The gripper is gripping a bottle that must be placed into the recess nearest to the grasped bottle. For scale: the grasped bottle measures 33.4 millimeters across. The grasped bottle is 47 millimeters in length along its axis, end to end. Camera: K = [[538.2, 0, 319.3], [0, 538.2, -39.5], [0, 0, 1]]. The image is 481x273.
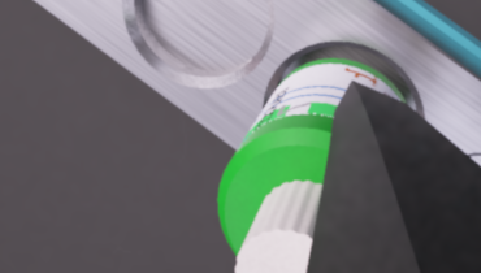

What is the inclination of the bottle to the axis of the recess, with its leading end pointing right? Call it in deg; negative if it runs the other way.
0
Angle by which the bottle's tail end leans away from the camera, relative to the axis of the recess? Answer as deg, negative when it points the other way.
0
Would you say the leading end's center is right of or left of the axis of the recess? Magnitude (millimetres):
0 mm
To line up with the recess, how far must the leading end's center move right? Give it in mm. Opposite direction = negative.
0
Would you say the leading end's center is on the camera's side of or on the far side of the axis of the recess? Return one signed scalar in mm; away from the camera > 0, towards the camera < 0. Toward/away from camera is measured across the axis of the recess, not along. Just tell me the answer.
-1
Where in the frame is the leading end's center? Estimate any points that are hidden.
[340, 123]
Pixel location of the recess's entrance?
[341, 119]
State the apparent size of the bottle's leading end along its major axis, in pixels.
129 px
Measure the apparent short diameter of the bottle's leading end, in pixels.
114 px
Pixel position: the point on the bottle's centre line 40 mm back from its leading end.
[300, 246]
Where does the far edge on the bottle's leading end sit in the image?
[324, 177]
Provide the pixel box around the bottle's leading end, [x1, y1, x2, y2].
[279, 63, 404, 181]
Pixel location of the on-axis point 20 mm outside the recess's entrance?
[326, 167]
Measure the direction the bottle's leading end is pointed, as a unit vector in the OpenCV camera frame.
[0.20, -0.20, 0.96]
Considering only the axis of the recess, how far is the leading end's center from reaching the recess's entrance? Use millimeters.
3 mm
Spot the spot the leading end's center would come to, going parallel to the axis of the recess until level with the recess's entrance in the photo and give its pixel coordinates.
[342, 117]
